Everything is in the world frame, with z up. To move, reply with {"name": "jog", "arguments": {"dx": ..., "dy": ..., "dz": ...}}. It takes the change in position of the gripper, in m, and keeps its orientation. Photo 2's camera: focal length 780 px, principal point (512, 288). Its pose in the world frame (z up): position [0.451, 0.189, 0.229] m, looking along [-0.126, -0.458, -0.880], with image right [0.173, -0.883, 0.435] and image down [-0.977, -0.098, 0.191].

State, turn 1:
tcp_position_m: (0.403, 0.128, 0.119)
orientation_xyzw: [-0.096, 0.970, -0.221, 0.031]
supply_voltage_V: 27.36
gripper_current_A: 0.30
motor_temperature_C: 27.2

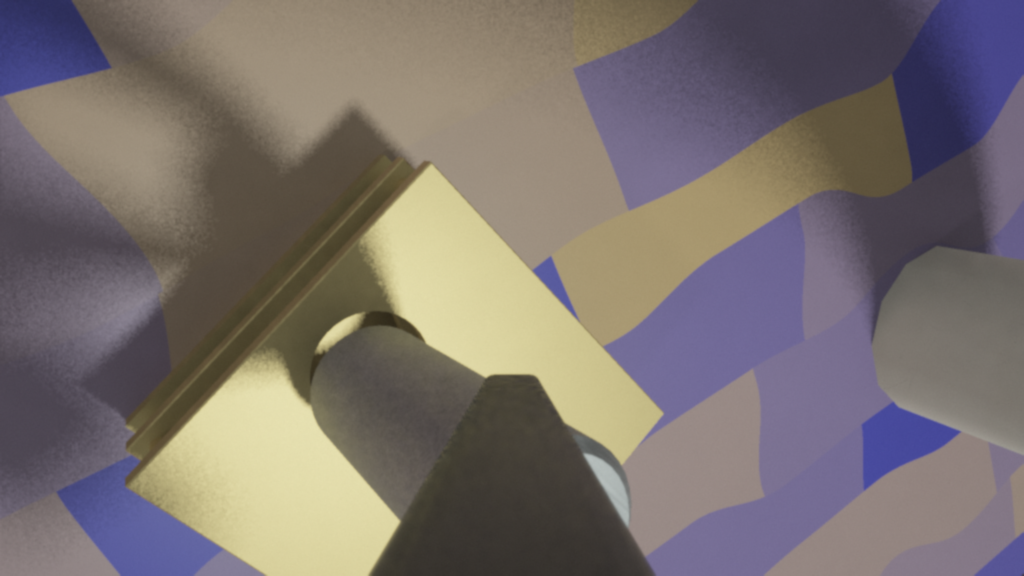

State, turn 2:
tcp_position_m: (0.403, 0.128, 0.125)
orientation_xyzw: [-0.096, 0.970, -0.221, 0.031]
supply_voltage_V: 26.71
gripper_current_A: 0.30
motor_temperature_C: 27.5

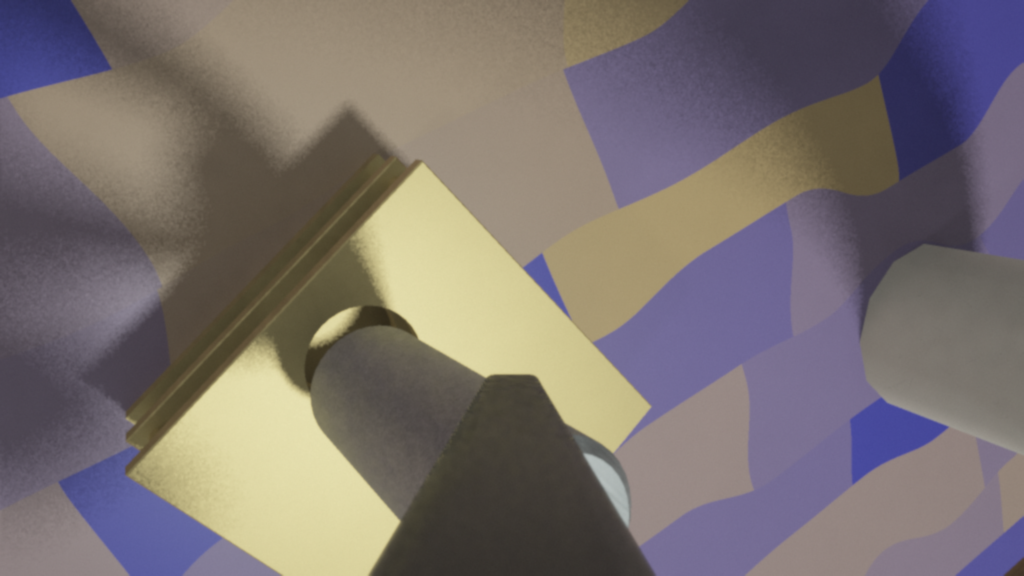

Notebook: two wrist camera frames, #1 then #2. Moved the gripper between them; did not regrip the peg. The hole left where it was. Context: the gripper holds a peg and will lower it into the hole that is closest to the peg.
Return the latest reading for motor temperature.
27.5 C
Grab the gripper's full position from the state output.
(0.403, 0.128, 0.125)
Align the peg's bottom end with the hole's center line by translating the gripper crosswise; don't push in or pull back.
{"name": "jog", "arguments": {"dx": 0.001, "dy": -0.003, "dz": 0.000}}
